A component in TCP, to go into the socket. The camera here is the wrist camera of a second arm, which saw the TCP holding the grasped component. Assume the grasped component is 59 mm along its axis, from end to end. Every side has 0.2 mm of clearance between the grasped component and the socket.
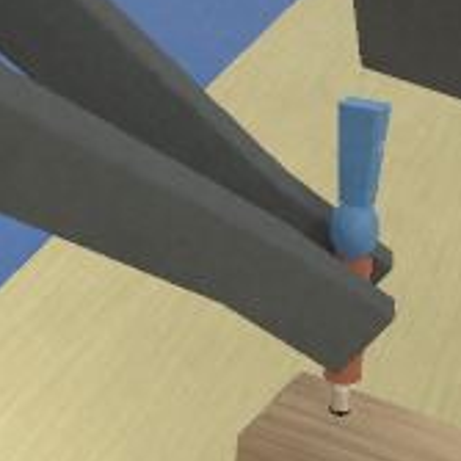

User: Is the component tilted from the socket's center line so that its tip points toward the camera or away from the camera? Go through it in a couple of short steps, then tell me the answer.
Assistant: Tip at (340, 407)
50 mm back along its center line: (361, 150)
If it were straight, that would be at (371, 165)
The difference has a component of 16.2 px away from the camera
At about 2.36 px/mm, that's 16.2 / 2.36 = 6.9 mm
Its rear end leans asin(6.9 / 50) = 8° that way, so its tip points toward the camera
Answer: Toward
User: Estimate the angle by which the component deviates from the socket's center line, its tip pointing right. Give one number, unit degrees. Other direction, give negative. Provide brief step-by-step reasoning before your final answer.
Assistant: Tip at (340, 407)
50 mm back along its center line: (361, 150)
If it were straight, that would be at (371, 165)
The difference has a component of 12.5 px left
At about 5.65 px/mm, that's 12.5 / 5.65 = 2.2 mm
Its rear end leans asin(2.2 / 50) = 3° that way, so its tip points right
Answer: 3
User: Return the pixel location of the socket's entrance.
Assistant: (339, 409)
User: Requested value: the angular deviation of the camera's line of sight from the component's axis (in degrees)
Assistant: 64
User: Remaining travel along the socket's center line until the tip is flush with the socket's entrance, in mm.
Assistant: 1.4 mm
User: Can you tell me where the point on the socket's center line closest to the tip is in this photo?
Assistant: (340, 403)
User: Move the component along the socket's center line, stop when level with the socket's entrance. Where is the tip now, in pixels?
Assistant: (339, 414)
